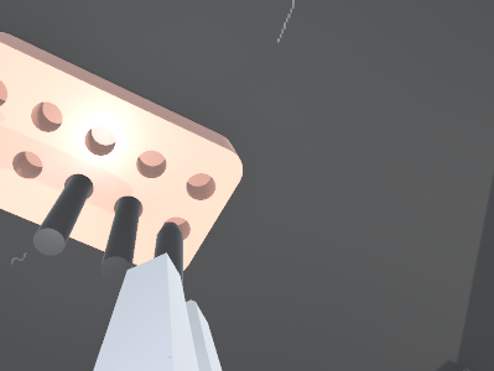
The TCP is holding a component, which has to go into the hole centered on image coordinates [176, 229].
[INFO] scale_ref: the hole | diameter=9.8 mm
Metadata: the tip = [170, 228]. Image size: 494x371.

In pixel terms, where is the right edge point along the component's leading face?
[178, 228]
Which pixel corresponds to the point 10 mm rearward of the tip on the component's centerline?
[169, 250]
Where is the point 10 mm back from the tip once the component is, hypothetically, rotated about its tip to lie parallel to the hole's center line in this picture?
[171, 250]
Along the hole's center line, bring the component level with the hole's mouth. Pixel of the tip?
[170, 210]
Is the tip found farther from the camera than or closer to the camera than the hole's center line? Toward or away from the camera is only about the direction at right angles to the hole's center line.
closer
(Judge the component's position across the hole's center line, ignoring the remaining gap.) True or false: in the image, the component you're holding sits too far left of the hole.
True
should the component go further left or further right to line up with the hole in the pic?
further right
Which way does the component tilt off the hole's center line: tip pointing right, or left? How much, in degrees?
right, 4°
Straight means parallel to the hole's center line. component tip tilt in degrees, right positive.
4
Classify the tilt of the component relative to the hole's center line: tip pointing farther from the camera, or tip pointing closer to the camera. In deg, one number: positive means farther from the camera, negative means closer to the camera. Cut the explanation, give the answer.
0
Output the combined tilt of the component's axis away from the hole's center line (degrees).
4°
